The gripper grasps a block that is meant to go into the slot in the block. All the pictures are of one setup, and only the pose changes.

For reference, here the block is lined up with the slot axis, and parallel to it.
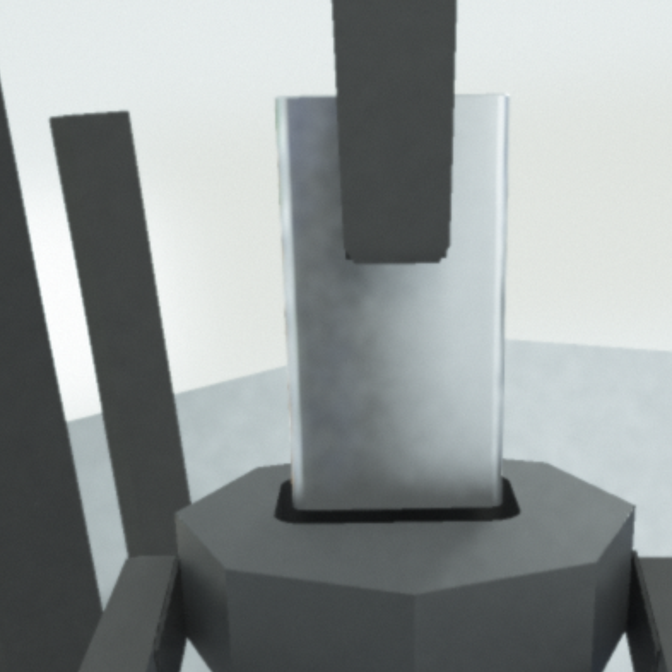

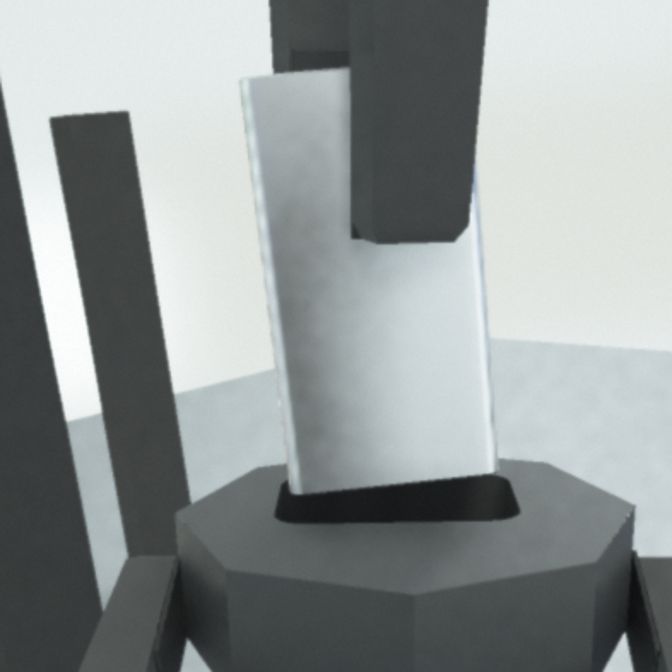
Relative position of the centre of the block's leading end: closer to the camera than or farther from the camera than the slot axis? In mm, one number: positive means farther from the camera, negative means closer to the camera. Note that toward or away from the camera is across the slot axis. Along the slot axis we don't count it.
0.0
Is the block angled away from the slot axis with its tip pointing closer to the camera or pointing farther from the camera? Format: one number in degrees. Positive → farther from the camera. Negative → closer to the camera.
-3
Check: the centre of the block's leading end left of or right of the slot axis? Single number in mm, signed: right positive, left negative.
-0.6
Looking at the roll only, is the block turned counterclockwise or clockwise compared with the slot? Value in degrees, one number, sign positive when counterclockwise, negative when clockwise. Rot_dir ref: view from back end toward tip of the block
3
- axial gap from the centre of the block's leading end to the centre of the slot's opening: 3.3 mm

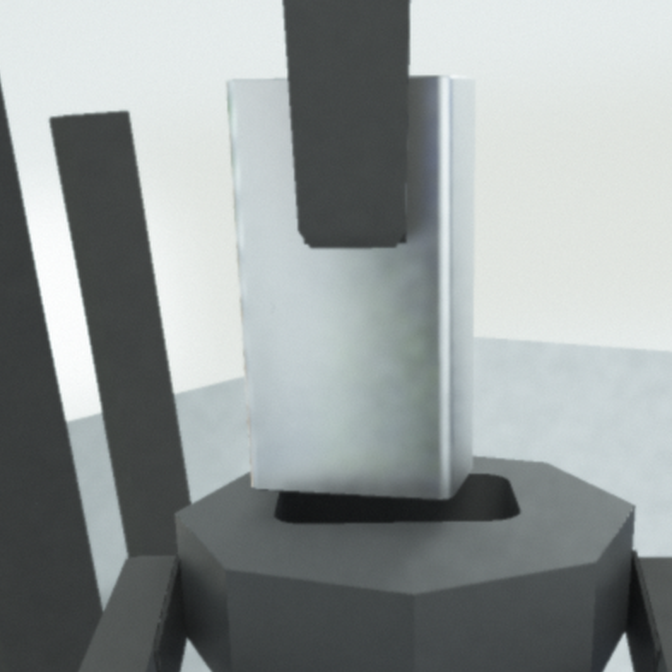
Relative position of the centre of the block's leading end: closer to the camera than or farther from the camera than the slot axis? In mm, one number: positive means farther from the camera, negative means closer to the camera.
0.2
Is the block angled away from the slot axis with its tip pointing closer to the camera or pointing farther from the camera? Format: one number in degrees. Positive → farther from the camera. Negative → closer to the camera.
0
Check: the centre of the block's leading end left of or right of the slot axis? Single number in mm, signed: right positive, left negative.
-3.9
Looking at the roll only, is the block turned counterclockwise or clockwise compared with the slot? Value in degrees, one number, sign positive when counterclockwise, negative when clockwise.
-15
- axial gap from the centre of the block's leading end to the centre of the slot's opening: 2.5 mm

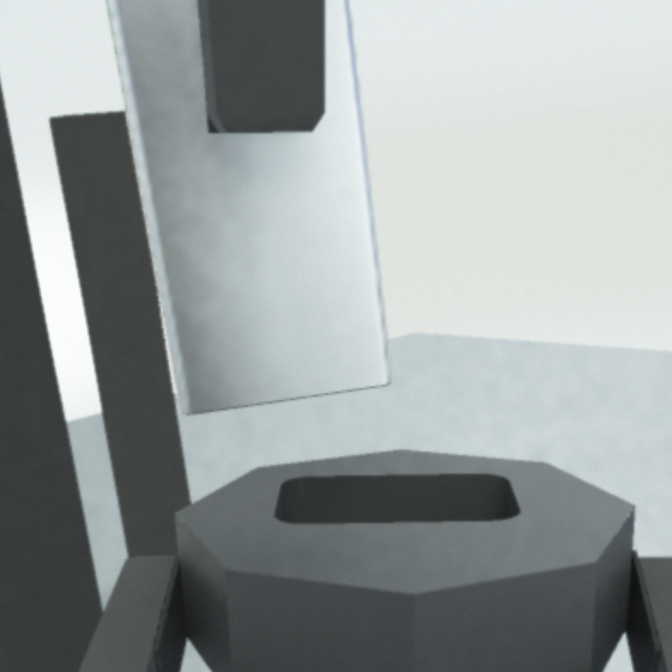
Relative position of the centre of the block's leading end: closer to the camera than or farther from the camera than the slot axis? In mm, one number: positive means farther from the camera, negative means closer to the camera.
1.1
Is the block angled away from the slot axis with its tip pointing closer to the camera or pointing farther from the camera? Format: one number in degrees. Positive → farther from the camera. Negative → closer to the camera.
1
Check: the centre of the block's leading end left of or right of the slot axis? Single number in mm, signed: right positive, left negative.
-13.4
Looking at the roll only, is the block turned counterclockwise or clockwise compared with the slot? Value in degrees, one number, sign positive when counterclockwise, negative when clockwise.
10
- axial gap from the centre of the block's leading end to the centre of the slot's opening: 13.8 mm

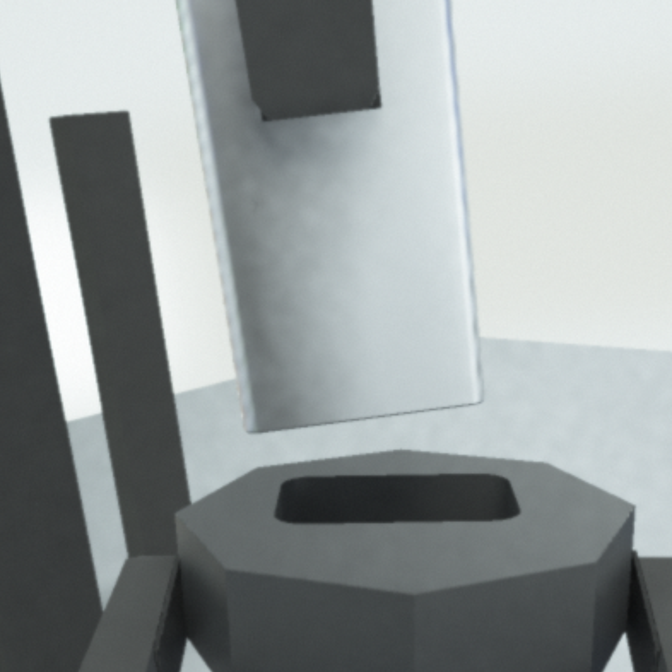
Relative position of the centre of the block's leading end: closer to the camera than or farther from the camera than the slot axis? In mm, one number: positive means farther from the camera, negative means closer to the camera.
-16.5
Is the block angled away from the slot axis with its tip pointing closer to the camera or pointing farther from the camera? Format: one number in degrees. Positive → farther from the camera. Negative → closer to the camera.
0
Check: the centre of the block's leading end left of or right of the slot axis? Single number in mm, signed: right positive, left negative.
-3.9
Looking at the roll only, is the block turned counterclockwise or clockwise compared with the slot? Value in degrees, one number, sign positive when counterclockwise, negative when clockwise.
5
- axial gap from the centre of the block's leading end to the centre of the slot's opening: 15.6 mm

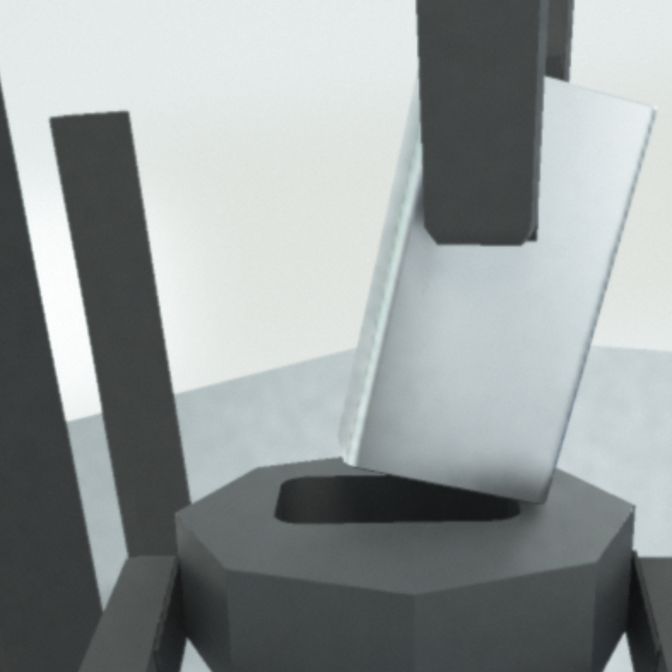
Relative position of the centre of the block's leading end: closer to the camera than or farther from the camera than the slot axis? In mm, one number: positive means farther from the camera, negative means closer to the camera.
0.0
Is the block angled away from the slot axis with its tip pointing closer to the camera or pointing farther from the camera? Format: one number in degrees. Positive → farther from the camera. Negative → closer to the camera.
-2
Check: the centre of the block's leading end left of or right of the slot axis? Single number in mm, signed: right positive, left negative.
5.2
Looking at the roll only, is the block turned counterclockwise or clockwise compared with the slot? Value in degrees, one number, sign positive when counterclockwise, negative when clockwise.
5
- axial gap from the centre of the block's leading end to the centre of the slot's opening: 3.5 mm
